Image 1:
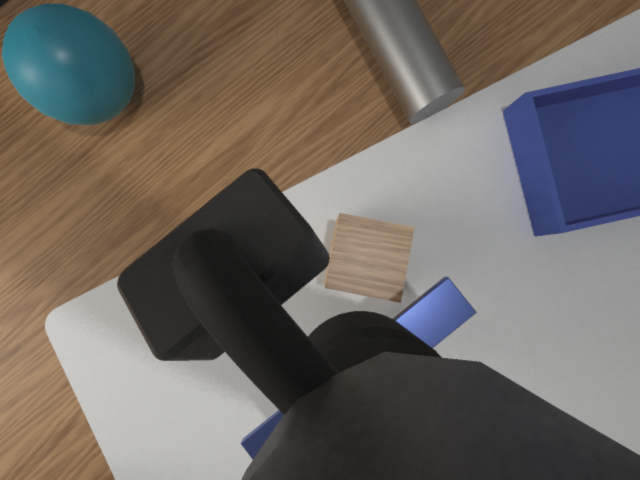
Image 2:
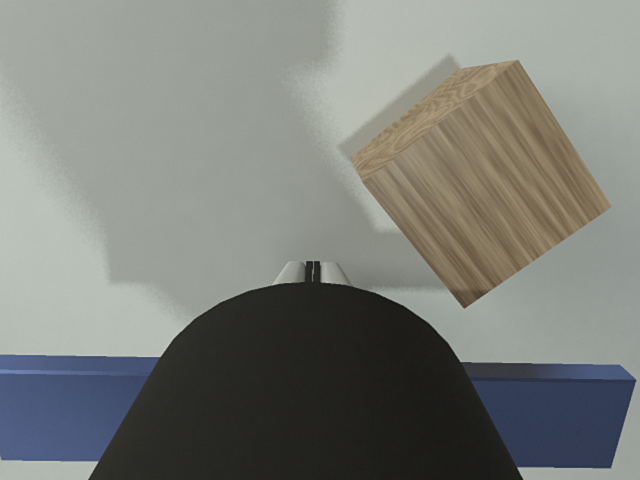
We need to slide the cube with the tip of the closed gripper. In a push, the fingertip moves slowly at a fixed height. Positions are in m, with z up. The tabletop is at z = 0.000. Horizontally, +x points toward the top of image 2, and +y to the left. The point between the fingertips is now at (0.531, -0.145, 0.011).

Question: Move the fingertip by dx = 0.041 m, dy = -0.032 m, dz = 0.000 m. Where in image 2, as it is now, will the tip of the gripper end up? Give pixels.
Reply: (414, 160)

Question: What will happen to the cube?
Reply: It slides, and turns clockwise by about 25° (seen from above).

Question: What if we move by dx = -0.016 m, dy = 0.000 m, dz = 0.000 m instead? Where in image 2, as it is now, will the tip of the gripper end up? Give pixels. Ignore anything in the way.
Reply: (313, 323)

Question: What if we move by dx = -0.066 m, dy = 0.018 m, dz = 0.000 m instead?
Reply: (265, 438)
